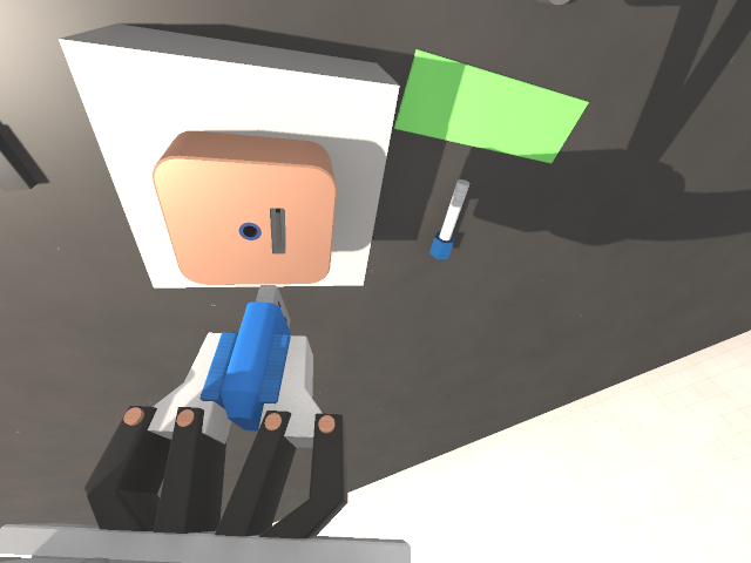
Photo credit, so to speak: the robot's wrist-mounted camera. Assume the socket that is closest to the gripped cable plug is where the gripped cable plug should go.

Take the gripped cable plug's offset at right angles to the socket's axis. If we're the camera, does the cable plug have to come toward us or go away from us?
toward us
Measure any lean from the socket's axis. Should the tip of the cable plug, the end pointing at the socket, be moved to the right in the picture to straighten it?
No
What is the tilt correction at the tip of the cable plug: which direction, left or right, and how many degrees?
Left, 9°
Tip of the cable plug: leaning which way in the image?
Right
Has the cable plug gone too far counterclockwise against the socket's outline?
Yes
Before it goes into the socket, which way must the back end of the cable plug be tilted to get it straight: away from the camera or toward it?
The back end must be tilted 14° toward the camera.
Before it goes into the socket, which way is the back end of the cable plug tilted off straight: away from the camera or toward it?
The back end is tilted 14° away from the camera.
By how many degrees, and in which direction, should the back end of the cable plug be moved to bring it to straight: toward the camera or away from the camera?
14°, toward the camera
